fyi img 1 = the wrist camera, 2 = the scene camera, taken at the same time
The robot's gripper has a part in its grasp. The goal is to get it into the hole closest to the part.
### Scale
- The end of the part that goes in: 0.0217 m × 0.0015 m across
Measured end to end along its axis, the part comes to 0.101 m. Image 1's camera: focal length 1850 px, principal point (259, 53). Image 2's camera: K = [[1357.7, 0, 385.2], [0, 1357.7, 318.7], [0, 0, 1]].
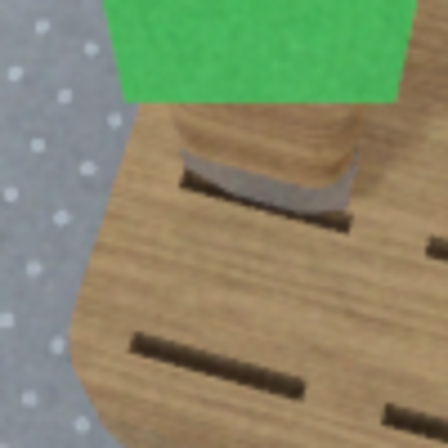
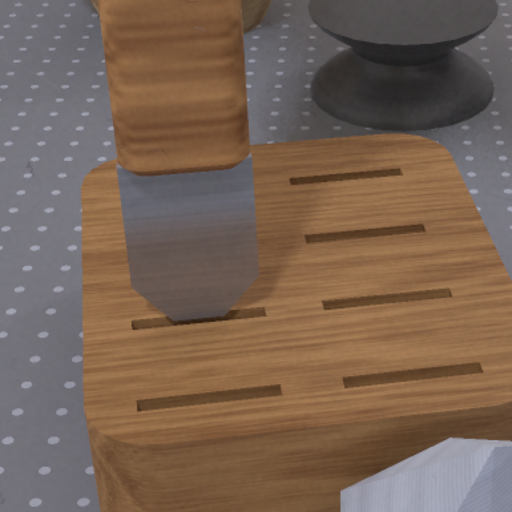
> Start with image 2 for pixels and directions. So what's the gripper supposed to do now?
It's lined up and straight, so push it straight in.
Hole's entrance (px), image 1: (266, 201)
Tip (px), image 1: (266, 200)
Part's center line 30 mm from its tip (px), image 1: (267, 130)
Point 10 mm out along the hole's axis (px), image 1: (266, 179)
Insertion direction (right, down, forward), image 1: [0.00, 0.34, 0.94]
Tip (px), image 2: (199, 317)
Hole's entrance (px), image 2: (199, 318)
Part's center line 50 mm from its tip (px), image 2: (174, 50)
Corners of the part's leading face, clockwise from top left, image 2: (173, 318), (224, 313), (224, 316), (173, 321)
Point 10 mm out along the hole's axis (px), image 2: (194, 270)
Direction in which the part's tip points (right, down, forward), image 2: [0.00, 0.82, 0.57]
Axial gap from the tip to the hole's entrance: 0 mm
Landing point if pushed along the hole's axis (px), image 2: (199, 318)
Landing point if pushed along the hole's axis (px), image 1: (266, 200)
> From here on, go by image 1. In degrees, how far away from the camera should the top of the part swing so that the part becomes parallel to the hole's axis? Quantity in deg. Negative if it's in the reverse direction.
-0.2
